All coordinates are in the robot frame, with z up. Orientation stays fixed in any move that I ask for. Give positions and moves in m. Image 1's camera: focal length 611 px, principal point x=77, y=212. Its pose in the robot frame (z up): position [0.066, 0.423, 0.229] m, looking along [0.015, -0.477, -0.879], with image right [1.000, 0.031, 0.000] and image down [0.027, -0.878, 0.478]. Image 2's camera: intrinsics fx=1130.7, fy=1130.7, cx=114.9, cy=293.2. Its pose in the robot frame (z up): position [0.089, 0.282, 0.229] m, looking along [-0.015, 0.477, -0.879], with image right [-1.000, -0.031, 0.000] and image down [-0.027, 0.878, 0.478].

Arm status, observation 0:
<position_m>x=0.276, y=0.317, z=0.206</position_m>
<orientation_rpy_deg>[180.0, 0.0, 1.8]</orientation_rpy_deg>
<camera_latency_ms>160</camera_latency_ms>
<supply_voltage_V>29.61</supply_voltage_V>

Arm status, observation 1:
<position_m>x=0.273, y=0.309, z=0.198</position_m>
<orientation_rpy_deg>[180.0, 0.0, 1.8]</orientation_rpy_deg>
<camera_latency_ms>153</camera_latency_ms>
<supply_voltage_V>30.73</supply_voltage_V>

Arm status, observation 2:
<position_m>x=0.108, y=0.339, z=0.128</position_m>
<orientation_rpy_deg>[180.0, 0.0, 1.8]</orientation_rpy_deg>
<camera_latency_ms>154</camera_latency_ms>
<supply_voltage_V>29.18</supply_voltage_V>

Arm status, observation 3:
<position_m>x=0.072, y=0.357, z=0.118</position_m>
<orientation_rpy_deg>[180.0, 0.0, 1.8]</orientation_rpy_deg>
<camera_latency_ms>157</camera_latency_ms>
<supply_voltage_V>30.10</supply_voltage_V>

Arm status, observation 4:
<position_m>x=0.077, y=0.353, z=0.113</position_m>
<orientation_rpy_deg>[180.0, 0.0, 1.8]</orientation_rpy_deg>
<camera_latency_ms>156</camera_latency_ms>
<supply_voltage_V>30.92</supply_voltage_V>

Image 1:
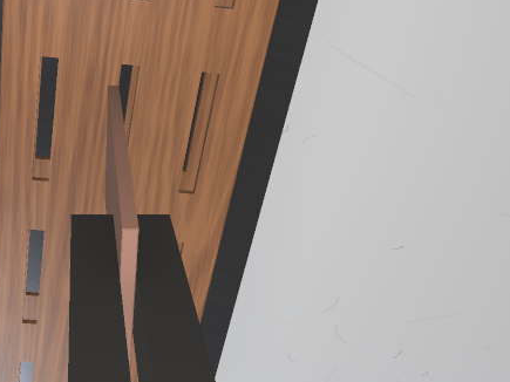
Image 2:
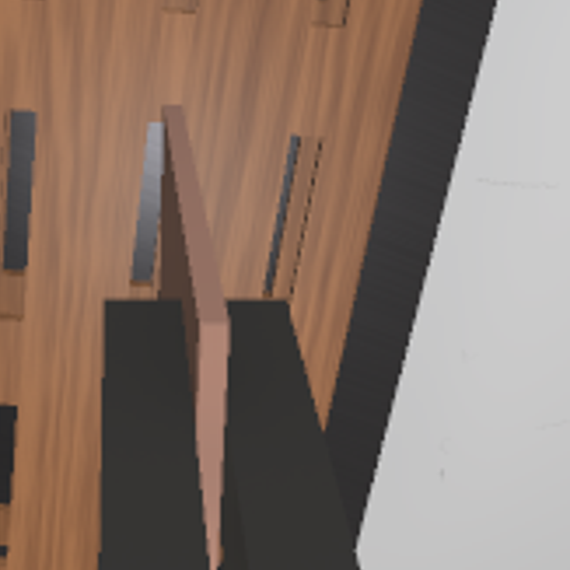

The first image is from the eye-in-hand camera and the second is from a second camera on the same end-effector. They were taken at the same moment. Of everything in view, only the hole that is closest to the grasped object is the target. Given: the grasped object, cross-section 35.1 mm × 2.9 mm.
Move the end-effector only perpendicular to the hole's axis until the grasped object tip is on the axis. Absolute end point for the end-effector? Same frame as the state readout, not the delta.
x=0.080, y=0.357, z=0.113
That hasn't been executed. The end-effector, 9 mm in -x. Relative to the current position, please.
x=-0.009, y=0.000, z=0.000
